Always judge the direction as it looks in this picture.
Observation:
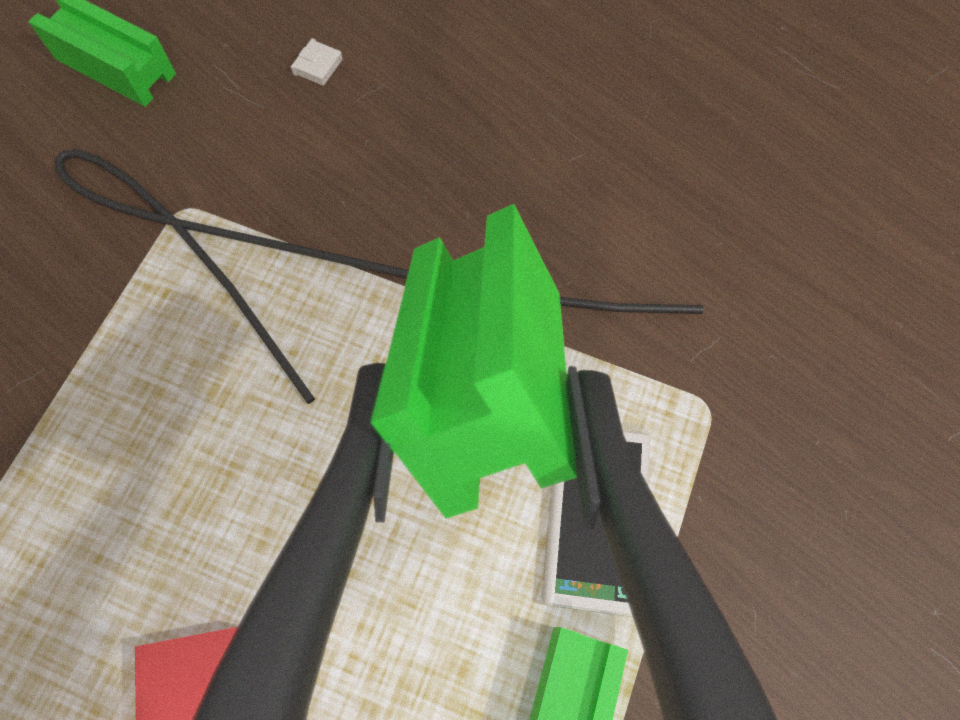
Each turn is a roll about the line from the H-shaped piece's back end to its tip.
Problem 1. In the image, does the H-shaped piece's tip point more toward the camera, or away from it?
Away

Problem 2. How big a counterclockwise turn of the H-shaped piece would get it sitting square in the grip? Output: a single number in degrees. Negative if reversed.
-29.5

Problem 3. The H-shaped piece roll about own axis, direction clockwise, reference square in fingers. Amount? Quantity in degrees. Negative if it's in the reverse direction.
-29.5
